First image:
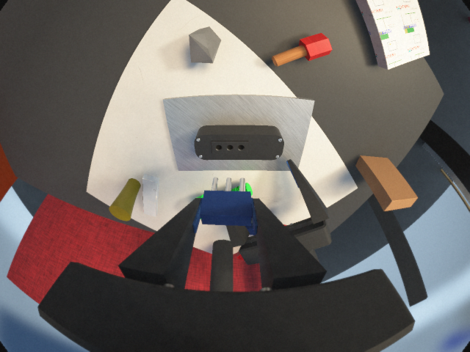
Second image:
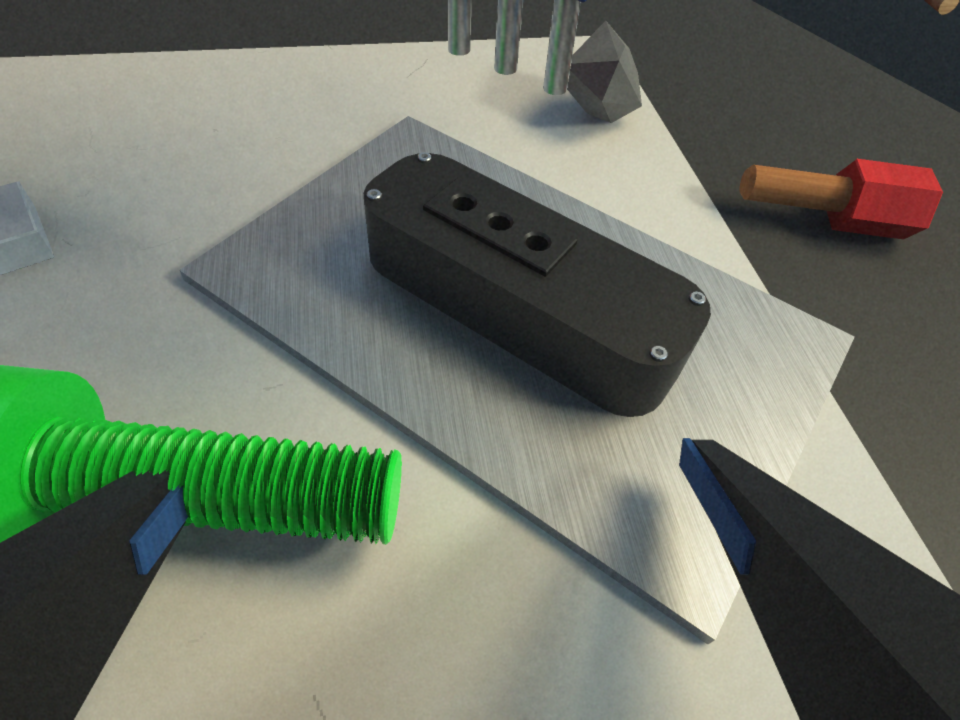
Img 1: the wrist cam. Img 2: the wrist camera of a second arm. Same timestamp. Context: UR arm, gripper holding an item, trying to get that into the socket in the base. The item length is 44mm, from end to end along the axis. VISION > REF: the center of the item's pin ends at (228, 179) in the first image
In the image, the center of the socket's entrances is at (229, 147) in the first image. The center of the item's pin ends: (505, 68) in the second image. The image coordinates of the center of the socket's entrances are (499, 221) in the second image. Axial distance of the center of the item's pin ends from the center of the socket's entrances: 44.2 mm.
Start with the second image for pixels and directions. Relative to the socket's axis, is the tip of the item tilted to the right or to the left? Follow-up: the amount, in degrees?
Right, 1.4°
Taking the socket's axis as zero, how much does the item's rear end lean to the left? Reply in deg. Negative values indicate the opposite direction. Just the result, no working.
1.4
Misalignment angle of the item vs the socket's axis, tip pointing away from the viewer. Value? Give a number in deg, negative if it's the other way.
-0.9
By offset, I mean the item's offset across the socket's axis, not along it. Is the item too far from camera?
No
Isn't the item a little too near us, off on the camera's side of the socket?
Yes
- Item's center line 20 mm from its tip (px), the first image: (227, 196)
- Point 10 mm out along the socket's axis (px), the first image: (229, 153)
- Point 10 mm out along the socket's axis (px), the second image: (503, 190)
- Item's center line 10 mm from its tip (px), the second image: (509, 18)
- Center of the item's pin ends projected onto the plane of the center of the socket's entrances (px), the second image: (489, 230)
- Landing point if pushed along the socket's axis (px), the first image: (230, 151)
